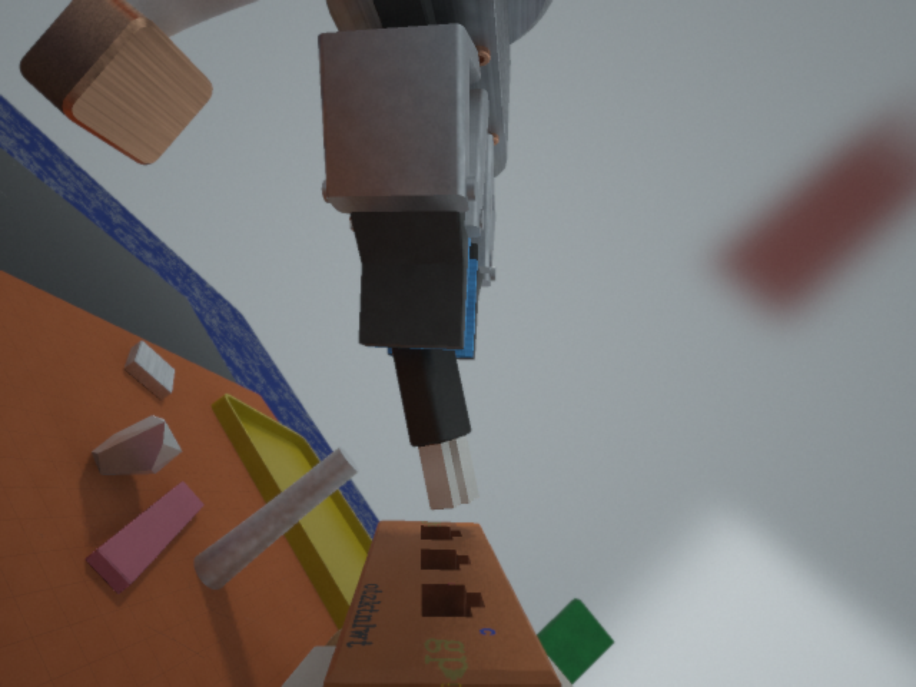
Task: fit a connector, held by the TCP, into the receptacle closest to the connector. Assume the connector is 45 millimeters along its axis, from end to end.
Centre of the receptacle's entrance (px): [436, 532]
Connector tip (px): [454, 502]
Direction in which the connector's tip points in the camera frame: [0.21, 0.97, -0.11]
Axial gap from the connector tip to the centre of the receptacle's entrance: 0.006 m
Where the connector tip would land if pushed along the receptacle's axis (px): [453, 528]

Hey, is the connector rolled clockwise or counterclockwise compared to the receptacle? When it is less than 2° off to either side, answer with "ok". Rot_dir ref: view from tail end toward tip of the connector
Clockwise

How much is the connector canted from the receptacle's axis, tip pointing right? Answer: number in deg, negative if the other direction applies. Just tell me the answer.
15

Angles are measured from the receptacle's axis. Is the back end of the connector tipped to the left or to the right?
left
